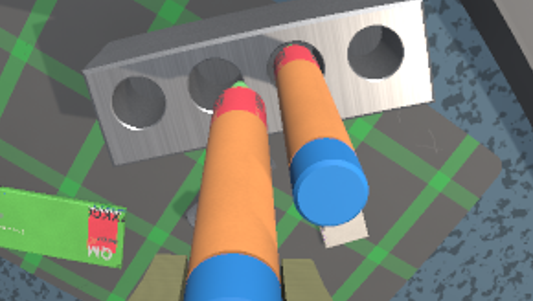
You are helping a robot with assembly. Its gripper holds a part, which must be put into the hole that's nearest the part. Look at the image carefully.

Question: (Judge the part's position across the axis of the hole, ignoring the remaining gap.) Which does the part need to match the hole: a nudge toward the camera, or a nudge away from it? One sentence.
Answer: It needs a nudge away from the camera.
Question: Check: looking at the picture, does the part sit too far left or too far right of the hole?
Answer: Too far right
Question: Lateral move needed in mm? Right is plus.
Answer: -9.2 mm
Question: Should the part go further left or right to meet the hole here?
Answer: left
